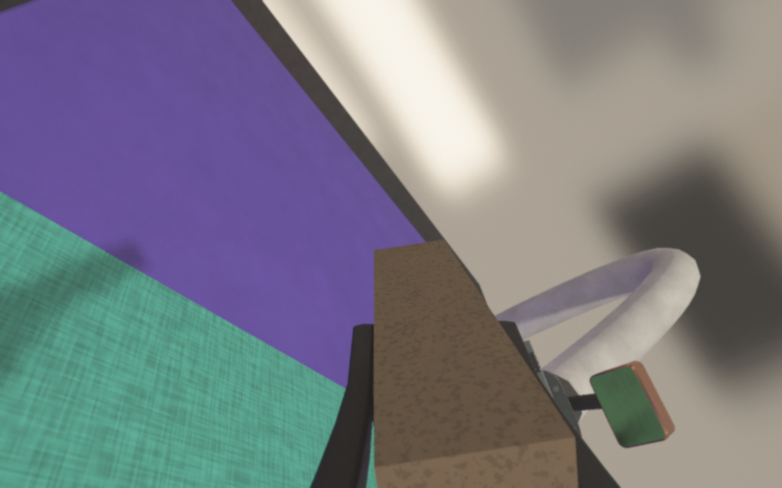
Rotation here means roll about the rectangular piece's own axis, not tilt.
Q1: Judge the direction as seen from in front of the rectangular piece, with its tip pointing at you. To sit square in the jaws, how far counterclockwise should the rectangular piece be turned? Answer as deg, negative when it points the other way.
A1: 7

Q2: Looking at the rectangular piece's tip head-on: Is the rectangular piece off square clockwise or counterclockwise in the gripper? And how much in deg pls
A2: Clockwise, 7°

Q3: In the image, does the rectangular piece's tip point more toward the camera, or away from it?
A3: Away
